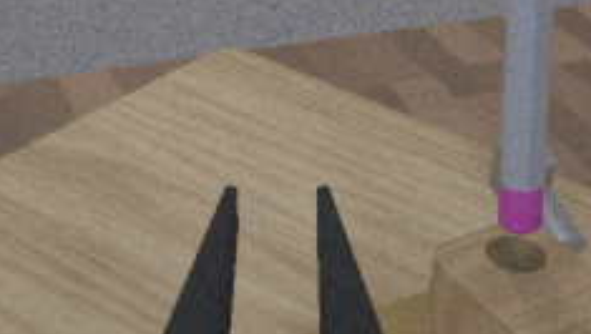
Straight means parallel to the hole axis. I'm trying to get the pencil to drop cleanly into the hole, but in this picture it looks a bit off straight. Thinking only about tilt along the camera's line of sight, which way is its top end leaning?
Away from the camera

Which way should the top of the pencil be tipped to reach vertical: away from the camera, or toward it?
toward

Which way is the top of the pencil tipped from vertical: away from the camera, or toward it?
away

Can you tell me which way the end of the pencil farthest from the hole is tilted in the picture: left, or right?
Left
